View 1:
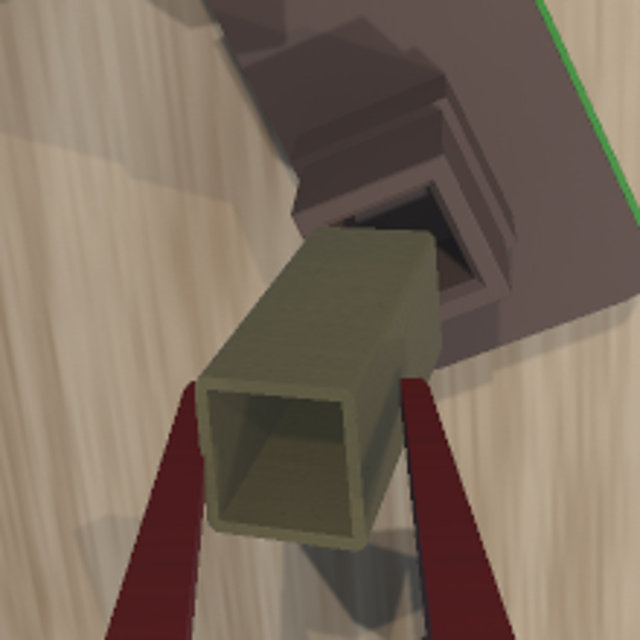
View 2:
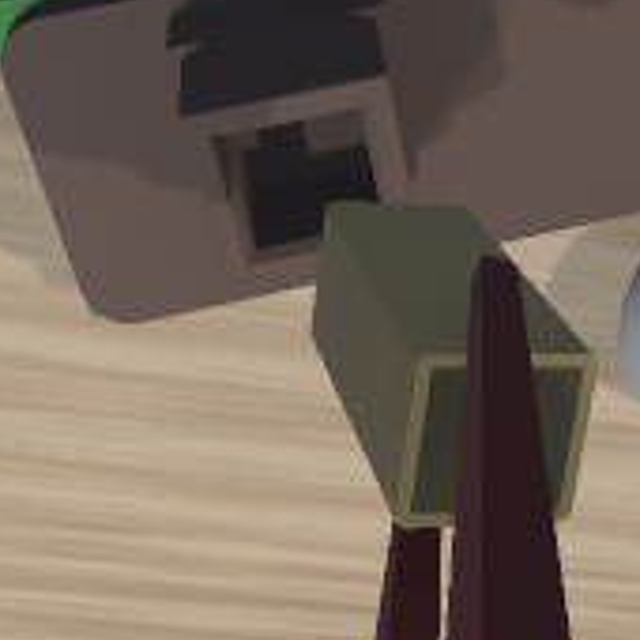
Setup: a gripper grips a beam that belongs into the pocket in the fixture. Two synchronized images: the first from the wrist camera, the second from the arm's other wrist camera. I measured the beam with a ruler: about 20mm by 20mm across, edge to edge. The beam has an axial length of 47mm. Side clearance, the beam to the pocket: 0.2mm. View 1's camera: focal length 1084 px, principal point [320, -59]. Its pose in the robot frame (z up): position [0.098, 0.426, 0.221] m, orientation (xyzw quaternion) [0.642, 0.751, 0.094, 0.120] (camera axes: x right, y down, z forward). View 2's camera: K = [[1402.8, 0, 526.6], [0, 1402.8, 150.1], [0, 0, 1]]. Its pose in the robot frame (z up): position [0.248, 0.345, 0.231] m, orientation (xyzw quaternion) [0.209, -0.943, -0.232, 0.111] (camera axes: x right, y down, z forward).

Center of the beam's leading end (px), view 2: [391, 273]
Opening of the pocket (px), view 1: [401, 256]
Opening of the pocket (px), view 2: [306, 185]
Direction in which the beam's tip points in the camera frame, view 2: [-0.33, -0.30, 0.90]

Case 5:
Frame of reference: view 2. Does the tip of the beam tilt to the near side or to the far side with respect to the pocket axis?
Far side

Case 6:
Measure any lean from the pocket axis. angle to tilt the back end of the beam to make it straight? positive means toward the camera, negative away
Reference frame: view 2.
-9°
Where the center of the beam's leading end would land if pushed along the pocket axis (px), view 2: [372, 176]
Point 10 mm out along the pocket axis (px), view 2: [309, 219]
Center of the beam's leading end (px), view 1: [376, 289]
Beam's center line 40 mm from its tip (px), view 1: [296, 431]
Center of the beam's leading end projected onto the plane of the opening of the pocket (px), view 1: [382, 209]
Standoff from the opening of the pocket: 27.0 mm

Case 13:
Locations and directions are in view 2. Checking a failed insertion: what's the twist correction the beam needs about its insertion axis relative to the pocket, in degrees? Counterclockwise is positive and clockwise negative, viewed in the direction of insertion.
20°

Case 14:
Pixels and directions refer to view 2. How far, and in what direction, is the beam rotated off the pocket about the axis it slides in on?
20 degrees clockwise

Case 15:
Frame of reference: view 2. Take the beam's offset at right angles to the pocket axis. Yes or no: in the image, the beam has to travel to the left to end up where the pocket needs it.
Yes

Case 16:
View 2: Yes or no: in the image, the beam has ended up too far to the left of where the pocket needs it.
No
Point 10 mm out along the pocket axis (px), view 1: [400, 285]
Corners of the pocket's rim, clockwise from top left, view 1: [327, 229], [429, 189], [475, 283], [375, 321]

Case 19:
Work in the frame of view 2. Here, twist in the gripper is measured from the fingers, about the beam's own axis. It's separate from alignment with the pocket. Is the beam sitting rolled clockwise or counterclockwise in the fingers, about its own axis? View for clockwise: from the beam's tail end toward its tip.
Counterclockwise
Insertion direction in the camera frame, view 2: [-0.18, -0.47, 0.86]
